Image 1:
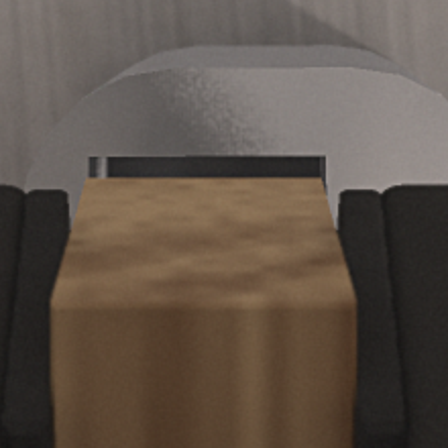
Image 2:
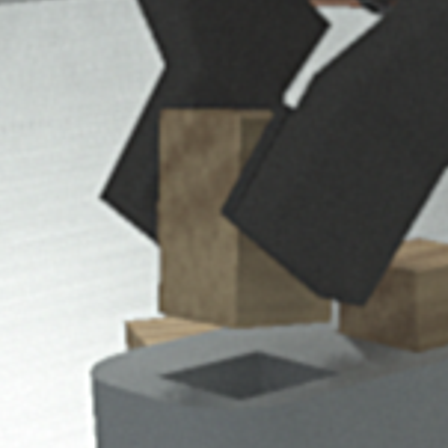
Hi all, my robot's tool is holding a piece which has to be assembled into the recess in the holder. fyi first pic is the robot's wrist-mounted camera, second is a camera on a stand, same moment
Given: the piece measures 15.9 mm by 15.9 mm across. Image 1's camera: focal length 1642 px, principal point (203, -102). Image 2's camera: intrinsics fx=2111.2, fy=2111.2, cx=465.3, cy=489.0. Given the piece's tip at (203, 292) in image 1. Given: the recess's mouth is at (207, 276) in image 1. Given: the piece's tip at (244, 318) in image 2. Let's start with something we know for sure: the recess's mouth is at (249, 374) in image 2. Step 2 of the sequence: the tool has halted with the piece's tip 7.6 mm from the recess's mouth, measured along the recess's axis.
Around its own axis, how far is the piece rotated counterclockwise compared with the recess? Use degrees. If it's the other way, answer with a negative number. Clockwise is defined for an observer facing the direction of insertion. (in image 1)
-1
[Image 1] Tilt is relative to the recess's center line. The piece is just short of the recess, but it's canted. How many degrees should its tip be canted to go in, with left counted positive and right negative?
-2°
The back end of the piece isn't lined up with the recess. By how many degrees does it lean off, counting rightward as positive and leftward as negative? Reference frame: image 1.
+2°
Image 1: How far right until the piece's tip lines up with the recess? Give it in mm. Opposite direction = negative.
0.0
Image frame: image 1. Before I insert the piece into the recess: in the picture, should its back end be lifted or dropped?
Lifted
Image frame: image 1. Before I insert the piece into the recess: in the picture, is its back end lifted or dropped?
Dropped
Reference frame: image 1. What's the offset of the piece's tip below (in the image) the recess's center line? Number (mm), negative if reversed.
-0.3
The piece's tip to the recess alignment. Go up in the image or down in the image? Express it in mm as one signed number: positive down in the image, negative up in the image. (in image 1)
+0.3
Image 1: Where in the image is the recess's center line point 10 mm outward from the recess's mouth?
(201, 304)
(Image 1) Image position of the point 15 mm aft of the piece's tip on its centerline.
(203, 373)
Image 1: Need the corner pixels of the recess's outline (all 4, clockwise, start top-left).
(88, 156), (326, 155), (328, 397), (89, 396)
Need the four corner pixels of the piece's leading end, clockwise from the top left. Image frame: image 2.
(157, 314), (253, 308), (331, 322), (234, 330)
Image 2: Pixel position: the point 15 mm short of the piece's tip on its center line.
(247, 202)
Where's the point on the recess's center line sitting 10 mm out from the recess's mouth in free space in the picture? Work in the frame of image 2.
(245, 300)
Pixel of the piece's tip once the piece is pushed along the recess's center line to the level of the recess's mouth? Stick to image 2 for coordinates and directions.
(247, 375)
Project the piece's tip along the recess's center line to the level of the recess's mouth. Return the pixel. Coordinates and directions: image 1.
(207, 271)
